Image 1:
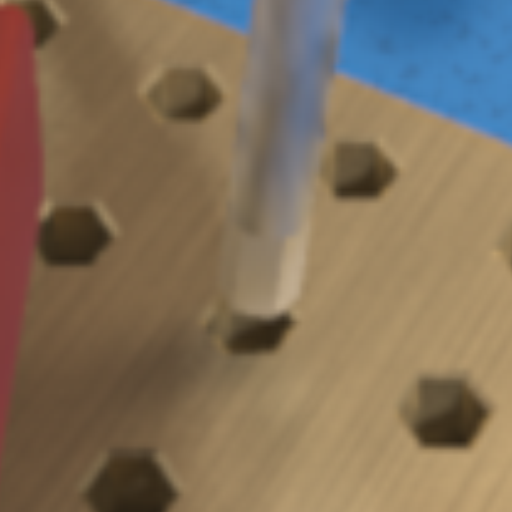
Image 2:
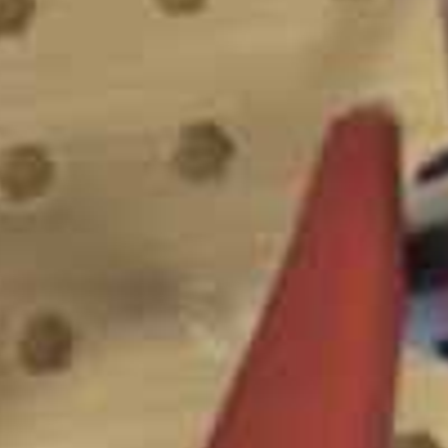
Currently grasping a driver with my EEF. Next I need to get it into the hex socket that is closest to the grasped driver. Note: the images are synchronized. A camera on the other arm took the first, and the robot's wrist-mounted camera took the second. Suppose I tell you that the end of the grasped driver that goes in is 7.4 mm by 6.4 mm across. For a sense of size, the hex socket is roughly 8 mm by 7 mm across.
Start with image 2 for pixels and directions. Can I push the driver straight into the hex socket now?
Not yet. Swing the driver's top 13° to the left, pivoting on its tip. Turn it 8° anticlockwise, as seen from its top. Shift the driver 0.001 m toward the top of the picture. Then guide it straight in.
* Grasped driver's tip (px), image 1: [257, 293]
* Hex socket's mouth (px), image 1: [250, 317]
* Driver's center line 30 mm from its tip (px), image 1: [295, 24]
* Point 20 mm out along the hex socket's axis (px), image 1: [246, 181]
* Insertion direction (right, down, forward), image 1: [0.00, 0.67, 0.74]
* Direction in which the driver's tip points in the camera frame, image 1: [-0.11, 0.79, 0.60]
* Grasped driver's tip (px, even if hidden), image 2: [217, 327]
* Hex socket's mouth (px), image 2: [221, 318]
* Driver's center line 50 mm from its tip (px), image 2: [335, 297]
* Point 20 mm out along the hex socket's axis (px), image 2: [218, 311]
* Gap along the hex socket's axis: 0.005 m
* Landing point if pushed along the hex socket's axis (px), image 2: [217, 328]
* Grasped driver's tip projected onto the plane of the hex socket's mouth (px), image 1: [258, 326]
